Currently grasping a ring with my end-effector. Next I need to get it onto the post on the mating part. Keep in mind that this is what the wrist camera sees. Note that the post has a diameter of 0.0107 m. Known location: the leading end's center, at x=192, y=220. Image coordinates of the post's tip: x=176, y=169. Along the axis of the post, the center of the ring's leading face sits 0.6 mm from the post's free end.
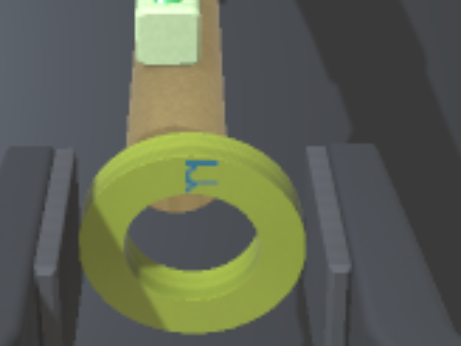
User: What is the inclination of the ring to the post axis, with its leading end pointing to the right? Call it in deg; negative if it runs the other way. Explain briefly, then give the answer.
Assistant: Leading end at x=192, y=220
10 mm back along its center line: x=191, y=293
If it were straight, that would be at x=192, y=289
The difference has a component of 0.7 px to the left
At about 10.47 px/mm, that's 0.7 / 10.47 = 0.1 mm
Its tail end leans asin(0.1 / 10) = 1° that way, so its leading end points to the right
Answer: 1
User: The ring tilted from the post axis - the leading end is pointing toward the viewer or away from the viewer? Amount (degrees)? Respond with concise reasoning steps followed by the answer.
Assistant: If it were straight, the ring would be seen about 39° from end-on
It's seen about 42° from end-on
Its tail end leans 42 - 39 = 3° away from the viewer, so its leading end points toward the viewer
Answer: toward, 3°
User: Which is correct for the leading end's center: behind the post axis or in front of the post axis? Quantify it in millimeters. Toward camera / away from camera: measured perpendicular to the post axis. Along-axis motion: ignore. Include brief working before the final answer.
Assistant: Leading end at x=192, y=220, post at x=176, y=169
Gap along the axis ≈ 0.6 mm
Pushed straight on, it lands at x=191, y=216
Its miss has a component of 46.6 px away from the viewer
Scale that way ≈ 7.94 px/mm
Offset = 46.6 / 7.94 = 5.9 mm
Answer: behind, 5.9 mm
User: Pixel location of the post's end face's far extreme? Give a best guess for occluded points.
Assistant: x=176, y=212
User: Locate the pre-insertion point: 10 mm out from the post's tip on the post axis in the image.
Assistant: x=175, y=235
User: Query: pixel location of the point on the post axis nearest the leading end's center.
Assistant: x=176, y=173
